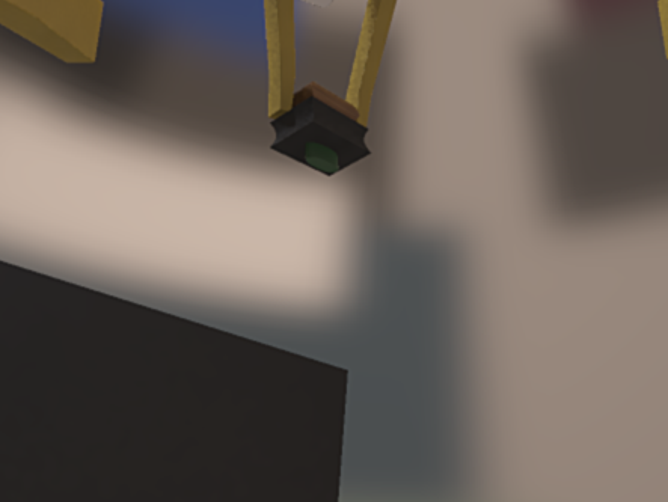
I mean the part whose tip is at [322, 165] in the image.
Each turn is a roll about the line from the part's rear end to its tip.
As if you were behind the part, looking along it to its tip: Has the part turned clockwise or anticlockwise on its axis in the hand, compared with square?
Anticlockwise
